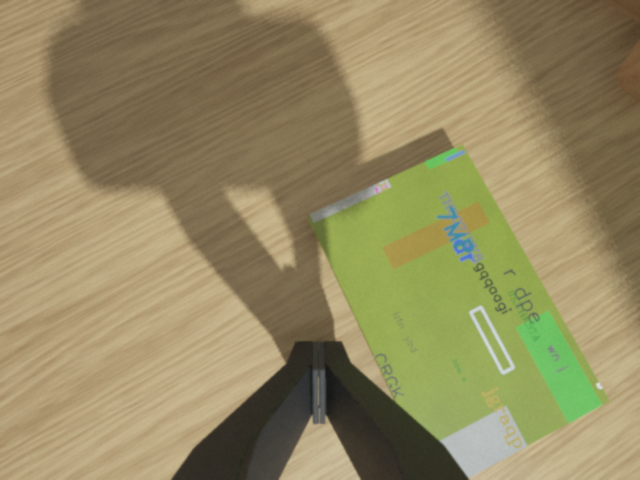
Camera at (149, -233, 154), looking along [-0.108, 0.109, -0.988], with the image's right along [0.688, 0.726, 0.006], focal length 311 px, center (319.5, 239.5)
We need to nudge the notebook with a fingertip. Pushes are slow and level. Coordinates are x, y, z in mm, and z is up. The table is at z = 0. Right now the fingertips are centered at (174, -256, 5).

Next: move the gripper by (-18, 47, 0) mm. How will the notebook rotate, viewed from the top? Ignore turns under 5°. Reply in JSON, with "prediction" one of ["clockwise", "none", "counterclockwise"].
{"prediction": "clockwise"}
